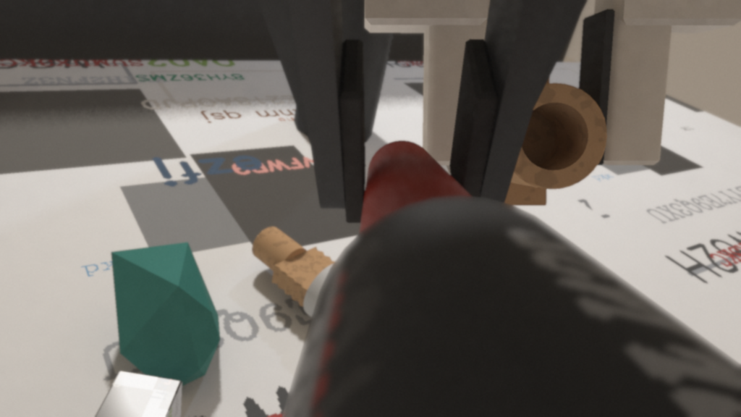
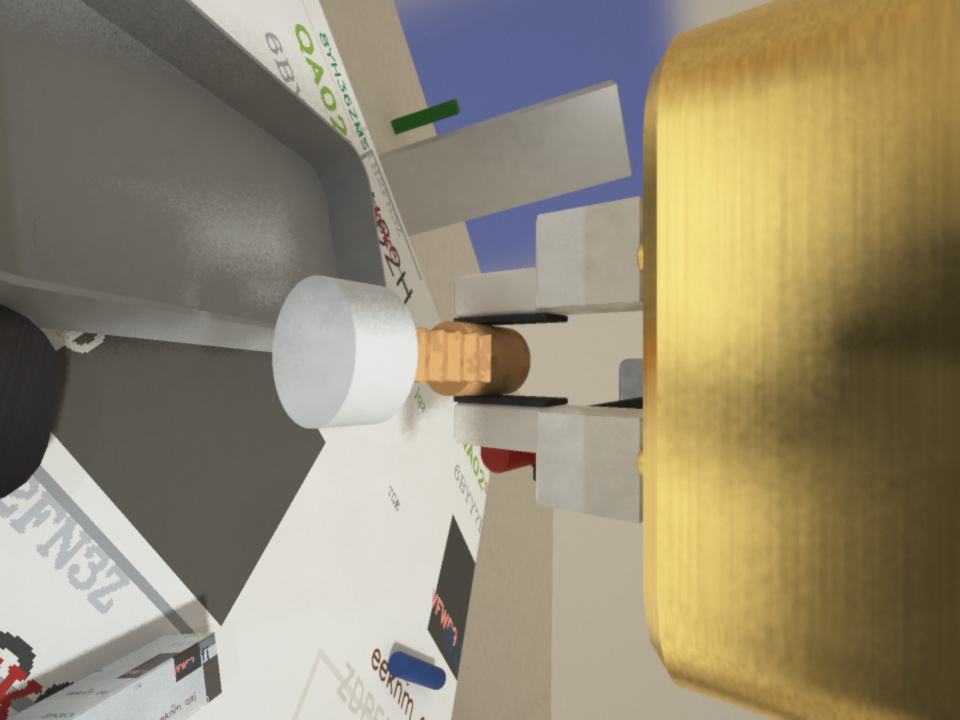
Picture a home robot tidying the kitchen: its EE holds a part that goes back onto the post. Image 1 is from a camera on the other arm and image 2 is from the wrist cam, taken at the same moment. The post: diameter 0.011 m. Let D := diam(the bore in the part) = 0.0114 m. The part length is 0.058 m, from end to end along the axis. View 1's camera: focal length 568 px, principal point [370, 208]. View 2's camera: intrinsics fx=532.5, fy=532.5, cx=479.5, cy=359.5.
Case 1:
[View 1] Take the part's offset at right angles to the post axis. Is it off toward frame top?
Yes
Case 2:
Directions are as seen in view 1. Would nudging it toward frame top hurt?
Yes
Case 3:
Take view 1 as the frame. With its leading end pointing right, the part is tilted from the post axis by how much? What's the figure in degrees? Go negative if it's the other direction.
0
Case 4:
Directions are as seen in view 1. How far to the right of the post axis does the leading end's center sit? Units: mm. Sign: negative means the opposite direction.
26
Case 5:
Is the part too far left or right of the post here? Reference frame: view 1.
right
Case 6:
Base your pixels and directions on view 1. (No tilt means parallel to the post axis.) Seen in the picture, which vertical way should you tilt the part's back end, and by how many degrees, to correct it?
Up, 6°
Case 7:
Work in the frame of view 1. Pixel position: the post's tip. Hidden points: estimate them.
[401, 173]
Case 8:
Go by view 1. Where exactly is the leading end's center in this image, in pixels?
[554, 136]
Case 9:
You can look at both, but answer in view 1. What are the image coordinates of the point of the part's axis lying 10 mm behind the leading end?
[537, 138]
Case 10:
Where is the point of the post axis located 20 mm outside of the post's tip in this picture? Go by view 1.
[397, 161]
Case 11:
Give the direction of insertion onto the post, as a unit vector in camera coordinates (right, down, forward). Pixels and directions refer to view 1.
[-0.01, 0.19, -0.98]
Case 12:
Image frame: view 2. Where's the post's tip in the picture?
[494, 453]
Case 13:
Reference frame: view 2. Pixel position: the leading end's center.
[504, 361]
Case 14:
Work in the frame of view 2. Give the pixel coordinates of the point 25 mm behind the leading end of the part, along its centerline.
[436, 357]
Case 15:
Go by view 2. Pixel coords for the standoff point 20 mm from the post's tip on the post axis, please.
[449, 463]
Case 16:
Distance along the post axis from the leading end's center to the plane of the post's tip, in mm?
5 mm
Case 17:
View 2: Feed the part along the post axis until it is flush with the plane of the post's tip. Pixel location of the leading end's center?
[513, 361]
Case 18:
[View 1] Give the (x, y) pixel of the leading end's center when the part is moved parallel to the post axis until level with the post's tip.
[563, 138]
